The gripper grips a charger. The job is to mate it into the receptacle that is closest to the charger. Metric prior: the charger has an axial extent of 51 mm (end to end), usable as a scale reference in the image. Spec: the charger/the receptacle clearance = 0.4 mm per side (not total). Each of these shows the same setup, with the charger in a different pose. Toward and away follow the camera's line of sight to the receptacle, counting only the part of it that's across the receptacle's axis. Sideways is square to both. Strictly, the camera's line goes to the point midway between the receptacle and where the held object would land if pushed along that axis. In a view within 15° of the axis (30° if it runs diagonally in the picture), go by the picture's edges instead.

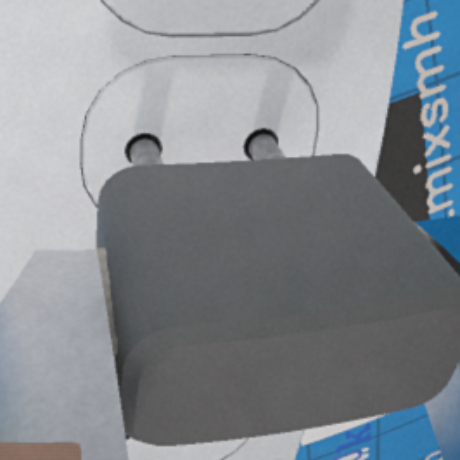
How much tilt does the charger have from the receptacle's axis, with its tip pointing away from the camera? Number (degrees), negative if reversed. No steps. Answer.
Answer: 0
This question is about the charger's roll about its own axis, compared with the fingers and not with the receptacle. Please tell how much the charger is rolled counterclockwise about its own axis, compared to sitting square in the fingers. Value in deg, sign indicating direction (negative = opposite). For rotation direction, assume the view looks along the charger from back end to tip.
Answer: 0
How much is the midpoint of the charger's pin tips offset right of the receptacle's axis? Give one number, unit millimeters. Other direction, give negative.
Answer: 0.0
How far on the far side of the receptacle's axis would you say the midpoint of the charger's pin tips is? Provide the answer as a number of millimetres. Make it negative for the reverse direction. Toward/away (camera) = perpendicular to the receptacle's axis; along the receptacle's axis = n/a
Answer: 0.0
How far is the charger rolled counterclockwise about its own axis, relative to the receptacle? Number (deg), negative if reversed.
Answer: 0
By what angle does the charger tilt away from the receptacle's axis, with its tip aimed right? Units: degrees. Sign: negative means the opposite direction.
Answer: 0

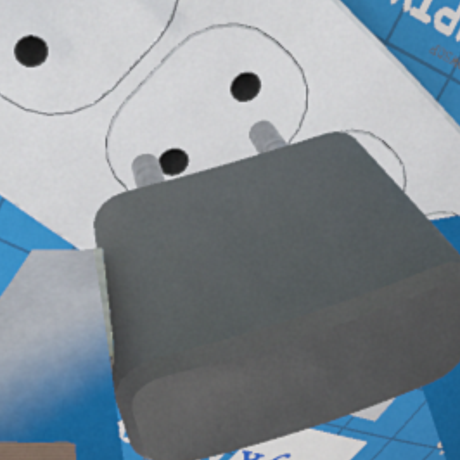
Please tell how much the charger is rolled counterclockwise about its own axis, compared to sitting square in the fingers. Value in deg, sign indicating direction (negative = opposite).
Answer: +15
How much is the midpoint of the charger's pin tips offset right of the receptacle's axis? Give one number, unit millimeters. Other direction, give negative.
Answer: -2.6
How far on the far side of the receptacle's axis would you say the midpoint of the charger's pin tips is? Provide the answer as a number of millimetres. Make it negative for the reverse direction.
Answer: -5.8
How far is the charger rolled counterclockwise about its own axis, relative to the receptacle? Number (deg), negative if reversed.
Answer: -35
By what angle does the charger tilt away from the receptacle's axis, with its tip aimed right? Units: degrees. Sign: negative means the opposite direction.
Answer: 0

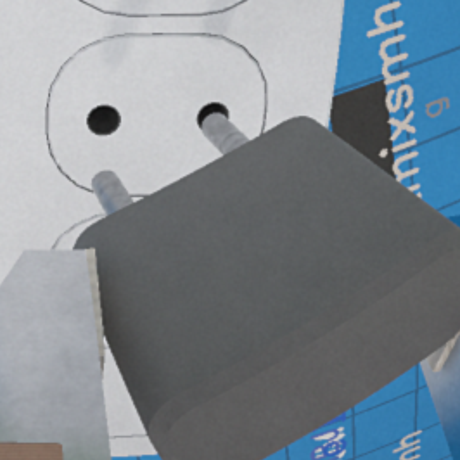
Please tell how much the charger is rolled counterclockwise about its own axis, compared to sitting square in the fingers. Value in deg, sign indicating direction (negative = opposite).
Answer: +24
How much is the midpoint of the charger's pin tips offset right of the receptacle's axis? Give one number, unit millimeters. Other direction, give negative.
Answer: -1.9
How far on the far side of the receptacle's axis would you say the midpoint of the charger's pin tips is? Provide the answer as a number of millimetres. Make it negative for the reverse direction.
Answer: -0.8
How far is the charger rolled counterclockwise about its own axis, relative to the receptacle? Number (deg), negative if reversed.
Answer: +24
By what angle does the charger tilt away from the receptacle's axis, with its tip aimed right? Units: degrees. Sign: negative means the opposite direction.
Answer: -10
